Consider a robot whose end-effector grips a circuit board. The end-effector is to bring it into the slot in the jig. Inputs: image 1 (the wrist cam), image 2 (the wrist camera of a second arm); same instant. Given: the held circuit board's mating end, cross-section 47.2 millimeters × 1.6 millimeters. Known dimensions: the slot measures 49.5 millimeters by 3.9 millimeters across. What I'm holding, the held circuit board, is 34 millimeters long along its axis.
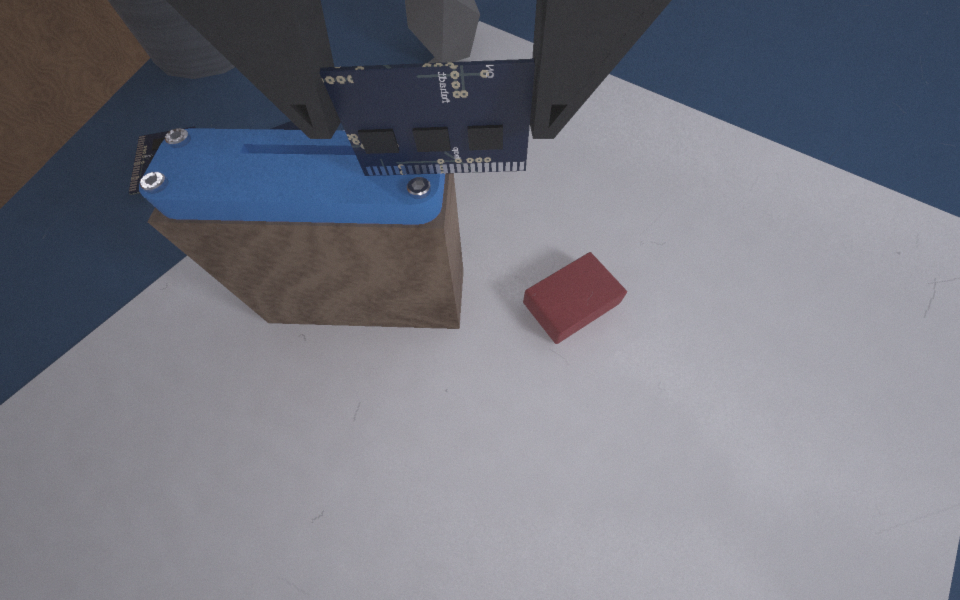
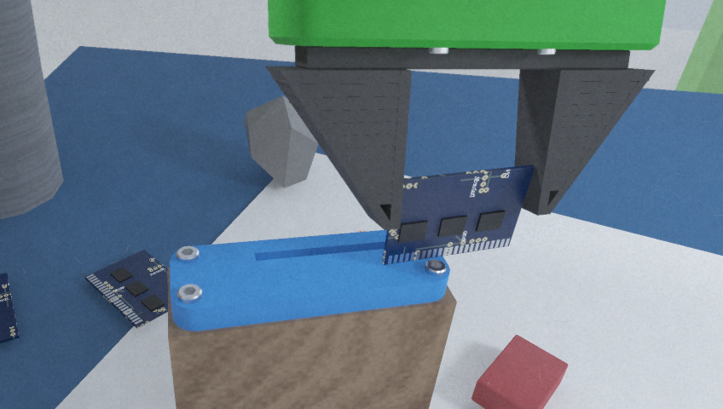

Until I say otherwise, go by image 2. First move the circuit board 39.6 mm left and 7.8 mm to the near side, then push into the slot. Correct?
No. Tilt the circuit board's top 4 deg to the far side, pivoting on its leading end. Twist it 2 deg clockwise, as seen from its top. Then make that move, and guide it straight in.
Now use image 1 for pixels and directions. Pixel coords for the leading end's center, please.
[444, 171]
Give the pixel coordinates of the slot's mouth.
[320, 149]
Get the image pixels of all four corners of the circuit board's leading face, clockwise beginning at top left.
[367, 172], [523, 167], [524, 171], [366, 176]
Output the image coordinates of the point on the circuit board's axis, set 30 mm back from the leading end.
[428, 79]
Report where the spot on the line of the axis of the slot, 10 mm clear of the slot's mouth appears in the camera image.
[307, 122]
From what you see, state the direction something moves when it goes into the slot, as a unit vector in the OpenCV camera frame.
[0.02, 0.45, 0.89]
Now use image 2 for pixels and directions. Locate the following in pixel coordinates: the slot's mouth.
[329, 250]
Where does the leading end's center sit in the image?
[447, 254]
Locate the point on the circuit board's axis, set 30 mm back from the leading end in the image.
[465, 182]
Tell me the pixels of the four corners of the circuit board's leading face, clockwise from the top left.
[383, 262], [505, 243], [507, 246], [384, 265]
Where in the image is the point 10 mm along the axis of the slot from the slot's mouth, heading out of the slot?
[331, 226]
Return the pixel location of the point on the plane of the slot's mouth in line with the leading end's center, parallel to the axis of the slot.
[447, 255]
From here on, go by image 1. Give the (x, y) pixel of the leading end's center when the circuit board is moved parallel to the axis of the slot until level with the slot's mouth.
[445, 173]
